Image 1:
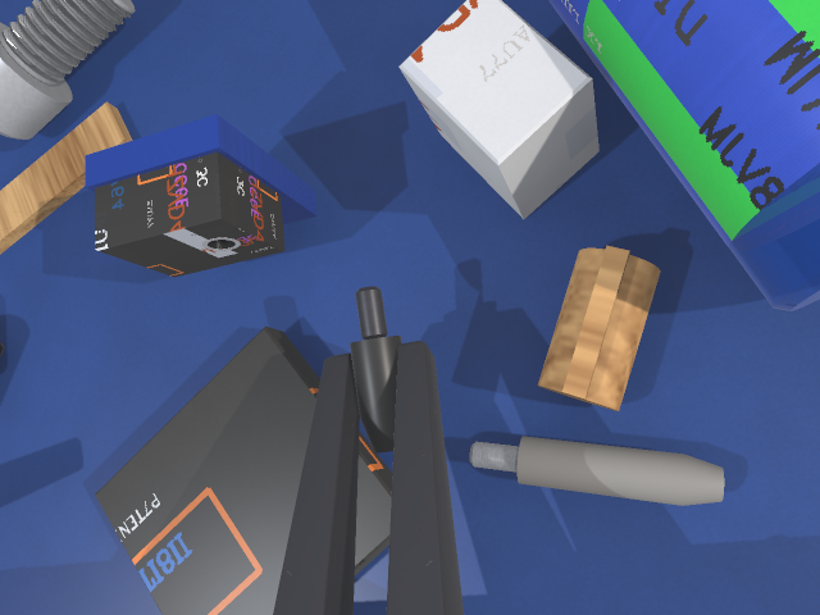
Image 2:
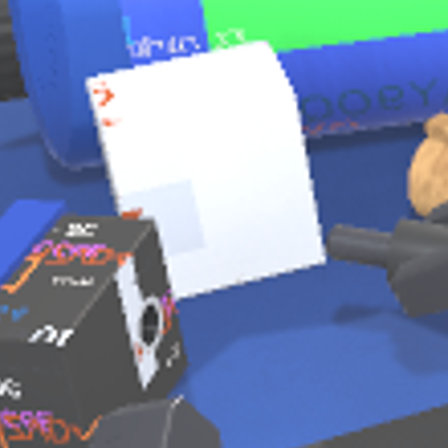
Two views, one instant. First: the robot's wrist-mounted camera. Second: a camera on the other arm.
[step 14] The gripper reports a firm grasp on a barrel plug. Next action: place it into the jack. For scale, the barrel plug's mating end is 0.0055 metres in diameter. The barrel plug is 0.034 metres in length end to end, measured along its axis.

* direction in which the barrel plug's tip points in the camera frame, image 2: [-0.98, -0.16, 0.14]
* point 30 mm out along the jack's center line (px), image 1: [229, 377]
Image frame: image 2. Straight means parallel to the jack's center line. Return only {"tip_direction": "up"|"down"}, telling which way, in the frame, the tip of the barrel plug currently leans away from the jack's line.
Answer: {"tip_direction": "up"}
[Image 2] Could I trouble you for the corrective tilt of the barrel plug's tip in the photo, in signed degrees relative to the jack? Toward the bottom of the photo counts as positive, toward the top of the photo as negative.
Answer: +7°
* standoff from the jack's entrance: 15.5 mm
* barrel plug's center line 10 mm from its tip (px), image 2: [391, 251]
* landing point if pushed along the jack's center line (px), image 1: [360, 219]
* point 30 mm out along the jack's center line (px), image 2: [348, 335]
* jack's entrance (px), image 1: [221, 244]
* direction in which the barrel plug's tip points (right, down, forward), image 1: [-0.15, -0.98, 0.09]
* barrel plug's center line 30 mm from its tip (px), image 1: [388, 430]
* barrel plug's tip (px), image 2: [329, 240]
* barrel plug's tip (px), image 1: [367, 288]
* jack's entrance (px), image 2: [149, 324]
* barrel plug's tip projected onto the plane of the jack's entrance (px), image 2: [236, 236]
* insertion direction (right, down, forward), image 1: [-0.12, -0.97, 0.22]
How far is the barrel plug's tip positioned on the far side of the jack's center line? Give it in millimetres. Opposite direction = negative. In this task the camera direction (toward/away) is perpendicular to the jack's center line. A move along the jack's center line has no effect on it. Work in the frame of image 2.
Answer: 28.8
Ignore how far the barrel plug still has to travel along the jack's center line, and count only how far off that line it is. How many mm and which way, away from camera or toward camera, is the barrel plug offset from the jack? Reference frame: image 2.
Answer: 28.8 mm away from the camera.
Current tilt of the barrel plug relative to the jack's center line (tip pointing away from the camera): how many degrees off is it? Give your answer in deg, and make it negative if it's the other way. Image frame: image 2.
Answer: -4
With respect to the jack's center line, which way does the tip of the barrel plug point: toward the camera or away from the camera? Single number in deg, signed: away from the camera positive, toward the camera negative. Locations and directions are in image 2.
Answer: -4
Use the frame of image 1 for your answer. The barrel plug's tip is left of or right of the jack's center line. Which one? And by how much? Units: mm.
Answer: right, 30.3 mm
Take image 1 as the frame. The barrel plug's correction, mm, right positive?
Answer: -30.3 mm
